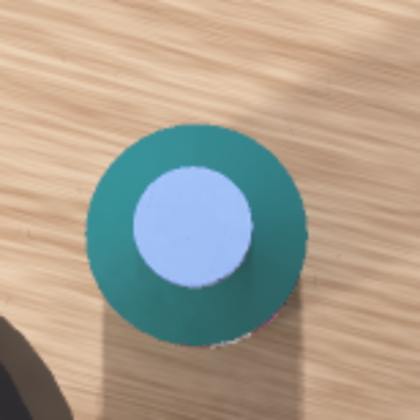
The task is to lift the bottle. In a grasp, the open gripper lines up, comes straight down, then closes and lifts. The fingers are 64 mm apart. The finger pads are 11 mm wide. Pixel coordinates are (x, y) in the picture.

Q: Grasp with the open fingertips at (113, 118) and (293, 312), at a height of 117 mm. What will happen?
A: It's held firmly, and lifts cleanly.
